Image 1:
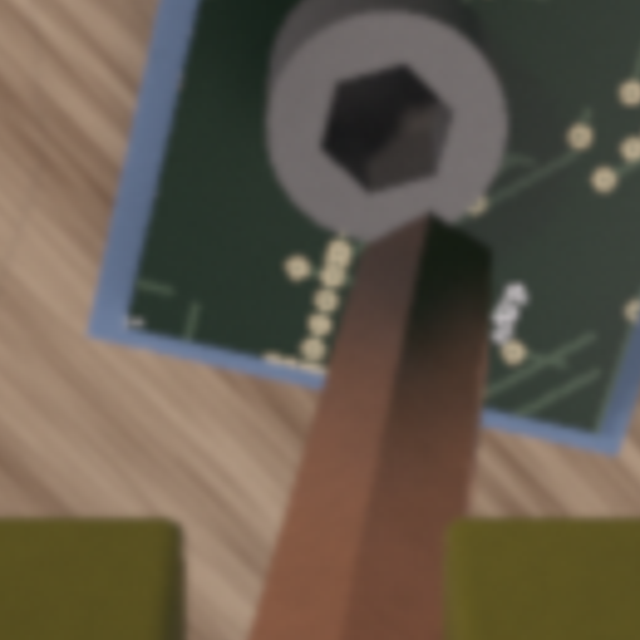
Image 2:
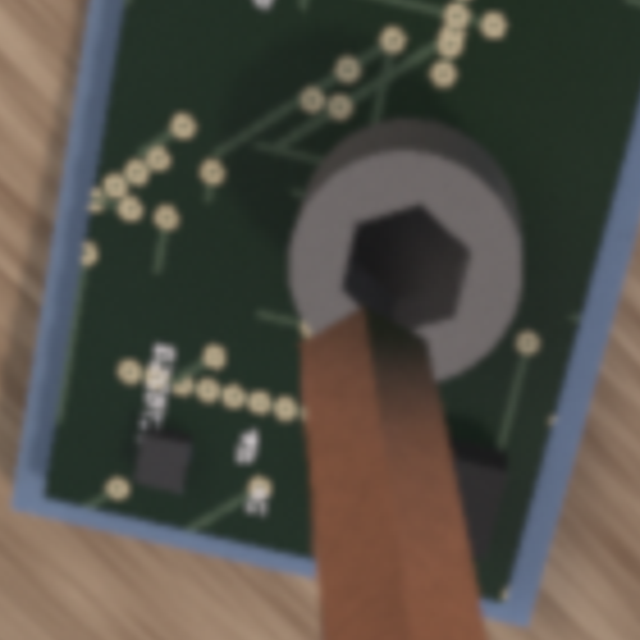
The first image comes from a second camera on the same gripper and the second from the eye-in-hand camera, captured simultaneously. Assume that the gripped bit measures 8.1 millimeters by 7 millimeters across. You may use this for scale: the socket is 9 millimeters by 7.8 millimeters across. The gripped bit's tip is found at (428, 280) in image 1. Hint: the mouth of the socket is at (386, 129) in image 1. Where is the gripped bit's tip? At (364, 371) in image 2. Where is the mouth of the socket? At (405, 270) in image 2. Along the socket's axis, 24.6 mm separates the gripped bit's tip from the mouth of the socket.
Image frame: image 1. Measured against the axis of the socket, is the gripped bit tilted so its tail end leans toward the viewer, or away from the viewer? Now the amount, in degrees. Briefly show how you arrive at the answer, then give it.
Tip at (428, 280)
30 mm back along its center line: (393, 463)
If it were straight, that would be at (455, 533)
The difference has a component of 72.2 px toward the viewer
At about 20.36 px/mm, that's 72.2 / 20.36 = 3.5 mm
Its tail end leans asin(3.5 / 30) = 7° that way, so its tip points away from the viewer
Answer: Toward, 7°
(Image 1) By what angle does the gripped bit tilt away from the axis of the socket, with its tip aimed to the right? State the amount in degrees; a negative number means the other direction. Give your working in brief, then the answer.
Tip at (428, 280)
30 mm back along its center line: (393, 463)
If it were straight, that would be at (455, 533)
The difference has a component of 55.2 px to the left
At about 22.84 px/mm, that's 55.2 / 22.84 = 2.4 mm
Its tail end leans asin(2.4 / 30) = 5° that way, so its tip points to the right
Answer: +5
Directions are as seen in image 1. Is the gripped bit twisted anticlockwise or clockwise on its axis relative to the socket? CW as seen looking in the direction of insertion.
Anticlockwise
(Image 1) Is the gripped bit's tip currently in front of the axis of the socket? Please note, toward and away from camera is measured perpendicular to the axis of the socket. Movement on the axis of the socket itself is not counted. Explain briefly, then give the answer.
Image 1: tip at (428, 280), socket at (386, 129)
Image 2: tip at (364, 371), socket at (405, 270)
Let g be the gap along the axis, d the offset away from image 1's camera, and s the offset to the right in image 1
s ≈ 1.6 mm
In image 1 it looks 8.3 mm out along the axis: 0.31 g + 0.95 d - 0.02 s = 8.3
In image 2 it looks 5.7 mm out along the axis: 0.24 g - 0.95 d + 0.21 s = 5.7
Solving: g = 24.9 mm, d = 0.6 mm
Answer: No
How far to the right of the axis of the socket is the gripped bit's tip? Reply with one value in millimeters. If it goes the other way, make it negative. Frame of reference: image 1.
+1.6
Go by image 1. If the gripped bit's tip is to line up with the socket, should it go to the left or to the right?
Left
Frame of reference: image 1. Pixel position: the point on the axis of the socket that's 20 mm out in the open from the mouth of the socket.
(395, 242)
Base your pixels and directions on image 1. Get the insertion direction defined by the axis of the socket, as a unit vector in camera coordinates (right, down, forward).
[0.00, -0.46, 0.89]
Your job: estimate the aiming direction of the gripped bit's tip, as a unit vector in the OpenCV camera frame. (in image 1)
[0.09, -0.36, 0.93]
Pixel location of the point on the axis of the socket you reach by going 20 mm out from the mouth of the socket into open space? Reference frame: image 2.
(396, 357)
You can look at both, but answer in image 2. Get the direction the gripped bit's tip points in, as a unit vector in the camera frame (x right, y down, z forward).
[-0.09, -0.57, 0.82]
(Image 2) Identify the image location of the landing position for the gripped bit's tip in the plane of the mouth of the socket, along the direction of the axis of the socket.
(380, 263)
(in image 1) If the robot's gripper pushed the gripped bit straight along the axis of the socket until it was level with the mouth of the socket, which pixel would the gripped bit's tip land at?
(412, 137)
